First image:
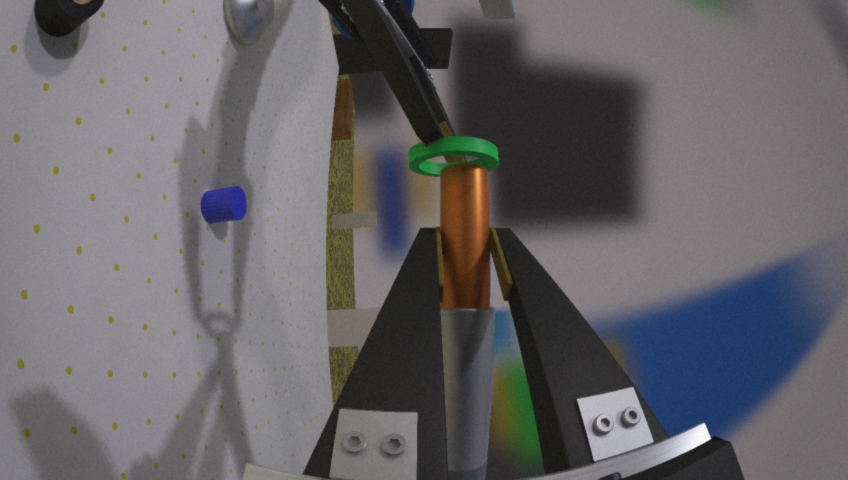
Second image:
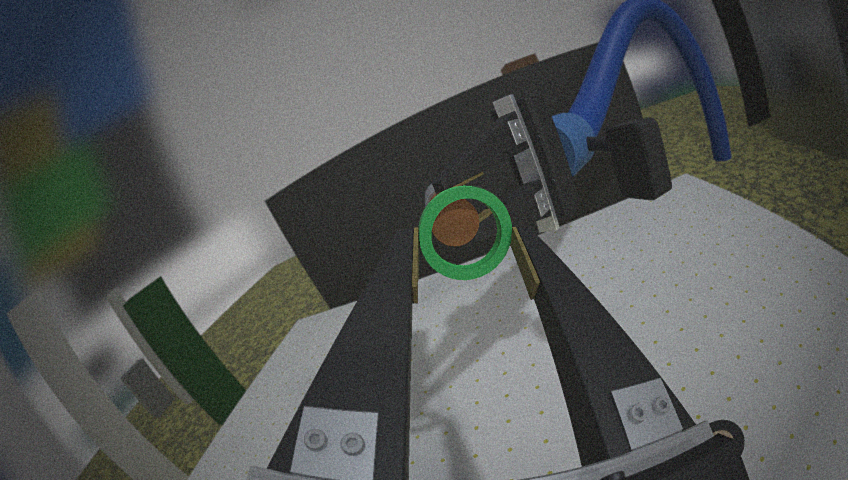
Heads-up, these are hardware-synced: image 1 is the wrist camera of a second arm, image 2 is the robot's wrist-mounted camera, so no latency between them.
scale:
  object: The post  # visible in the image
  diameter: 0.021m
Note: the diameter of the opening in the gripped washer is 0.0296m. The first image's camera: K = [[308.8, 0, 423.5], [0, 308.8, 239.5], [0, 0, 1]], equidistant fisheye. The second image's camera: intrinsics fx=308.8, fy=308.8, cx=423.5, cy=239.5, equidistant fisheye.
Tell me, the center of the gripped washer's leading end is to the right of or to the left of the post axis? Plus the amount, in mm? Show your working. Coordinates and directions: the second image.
Leading end at [464, 231], post at [455, 222]
Gap along the axis ≈ 2.1 mm
Pushed straight on, it lands at [463, 230]
Its miss has a component of 8.5 px right
Scale that way ≈ 2.31 px/mm
Offset = 8.5 / 2.31 = 3.7 mm
=> Right, 3.7 mm

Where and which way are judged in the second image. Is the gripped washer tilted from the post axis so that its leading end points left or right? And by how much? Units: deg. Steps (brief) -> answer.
Leading end at [464, 231]
10 mm back along its center line: [469, 236]
If it were straight, that would be at [467, 236]
The difference has a component of 2.6 px right
At about 2.51 px/mm, that's 2.6 / 2.51 = 1.0 mm
Its back end leans asin(1.0 / 10) = 6° that way, so its leading end points left
=> Left, 6°

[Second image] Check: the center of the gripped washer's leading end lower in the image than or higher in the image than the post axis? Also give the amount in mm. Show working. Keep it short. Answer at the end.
Leading end at [464, 231], post at [455, 222]
Gap along the axis ≈ 2.1 mm
Pushed straight on, it lands at [463, 230]
Its miss has a component of 8.5 px toward the bottom of the picture
Scale that way ≈ 2.29 px/mm
Offset = 8.5 / 2.29 = 3.7 mm
=> Lower, 3.7 mm
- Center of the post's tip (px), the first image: [464, 172]
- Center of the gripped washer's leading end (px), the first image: [453, 166]
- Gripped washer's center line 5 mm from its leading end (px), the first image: [452, 155]
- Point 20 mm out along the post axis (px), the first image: [462, 132]
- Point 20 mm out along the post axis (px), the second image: [460, 231]
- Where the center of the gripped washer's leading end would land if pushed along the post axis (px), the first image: [453, 170]

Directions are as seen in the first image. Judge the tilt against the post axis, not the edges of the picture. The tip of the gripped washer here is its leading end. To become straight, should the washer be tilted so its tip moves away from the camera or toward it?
It should be tilted so its tip moves toward the camera.
